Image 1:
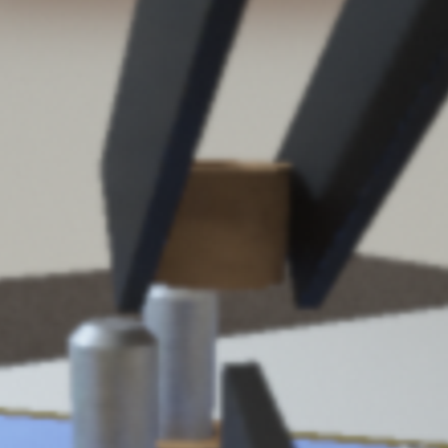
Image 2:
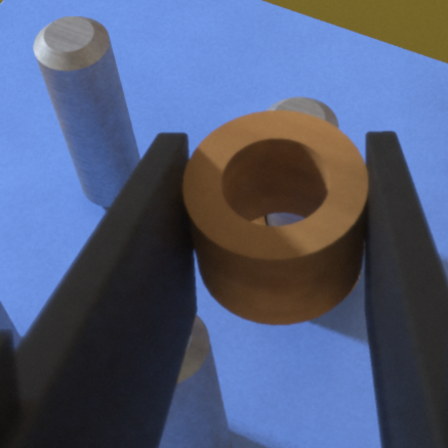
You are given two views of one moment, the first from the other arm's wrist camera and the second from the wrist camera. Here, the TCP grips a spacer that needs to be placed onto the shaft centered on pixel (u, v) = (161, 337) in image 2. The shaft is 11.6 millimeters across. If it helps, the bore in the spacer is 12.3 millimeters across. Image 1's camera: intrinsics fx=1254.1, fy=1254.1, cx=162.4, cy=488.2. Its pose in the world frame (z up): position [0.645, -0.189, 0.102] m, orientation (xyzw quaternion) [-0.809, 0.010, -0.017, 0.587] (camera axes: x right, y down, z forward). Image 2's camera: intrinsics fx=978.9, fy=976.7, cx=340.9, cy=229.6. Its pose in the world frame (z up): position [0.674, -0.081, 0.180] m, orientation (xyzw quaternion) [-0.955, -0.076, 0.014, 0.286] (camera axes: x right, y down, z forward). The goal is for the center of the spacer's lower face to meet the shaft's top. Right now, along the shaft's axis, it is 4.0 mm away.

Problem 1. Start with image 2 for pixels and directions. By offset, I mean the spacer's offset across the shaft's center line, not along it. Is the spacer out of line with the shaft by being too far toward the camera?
No
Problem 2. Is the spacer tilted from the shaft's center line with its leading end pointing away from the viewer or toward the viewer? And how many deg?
0°
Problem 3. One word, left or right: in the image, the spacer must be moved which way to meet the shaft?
left
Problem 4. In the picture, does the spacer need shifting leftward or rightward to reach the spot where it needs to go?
It needs shifting leftward.
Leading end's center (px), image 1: (208, 279)
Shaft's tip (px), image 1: (114, 323)
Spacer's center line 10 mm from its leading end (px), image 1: (210, 204)
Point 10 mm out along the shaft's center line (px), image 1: (115, 245)
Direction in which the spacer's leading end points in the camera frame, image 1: [-0.02, 0.95, 0.31]
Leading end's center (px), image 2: (280, 253)
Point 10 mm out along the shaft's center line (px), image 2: (149, 297)
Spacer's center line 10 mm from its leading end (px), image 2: (277, 208)
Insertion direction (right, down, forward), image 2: [-0.02, 0.55, 0.84]
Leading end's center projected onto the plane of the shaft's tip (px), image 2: (281, 269)
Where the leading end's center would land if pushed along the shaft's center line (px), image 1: (208, 308)
